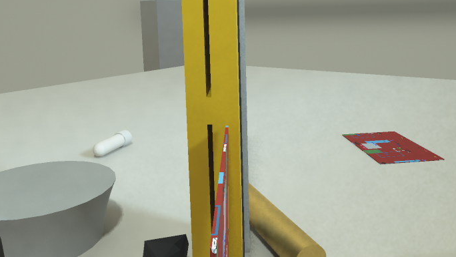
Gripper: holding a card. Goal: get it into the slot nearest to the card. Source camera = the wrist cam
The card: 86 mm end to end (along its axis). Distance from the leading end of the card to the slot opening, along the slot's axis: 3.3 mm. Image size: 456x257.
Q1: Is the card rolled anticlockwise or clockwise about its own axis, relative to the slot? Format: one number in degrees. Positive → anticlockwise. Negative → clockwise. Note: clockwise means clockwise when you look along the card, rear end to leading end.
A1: -1

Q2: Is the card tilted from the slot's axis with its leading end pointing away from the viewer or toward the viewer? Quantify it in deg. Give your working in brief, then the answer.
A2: If it were straight, the card would be seen about 25° from end-on
It's seen about 21° from end-on
Its rear end leans 25 - 21 = 4° toward the viewer, so its leading end points away from the viewer
Final answer: 4° away

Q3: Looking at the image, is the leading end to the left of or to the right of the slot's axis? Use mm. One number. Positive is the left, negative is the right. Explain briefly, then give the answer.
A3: Leading end at (227, 206), slot at (212, 203)
Gap along the axis ≈ 3.3 mm
Pushed straight in, it lands at (227, 202)
Its miss has a component of 14.8 px to the right
Scale that way ≈ 2.96 px/mm
Offset = 14.8 / 2.96 = 5.0 mm
Final answer: -5.0

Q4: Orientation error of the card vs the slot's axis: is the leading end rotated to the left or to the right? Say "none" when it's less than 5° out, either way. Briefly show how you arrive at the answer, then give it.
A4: Leading end at (227, 206)
30 mm back along its center line: (224, 248)
If it were straight, that would be at (223, 255)
The difference has a component of 0.7 px to the right
At about 3.79 px/mm, that's 0.7 / 3.79 = 0.2 mm
Its rear end leans asin(0.2 / 30) = 0° that way
Final answer: none

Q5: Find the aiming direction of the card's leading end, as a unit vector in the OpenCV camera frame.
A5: [0.00, -0.08, 1.00]
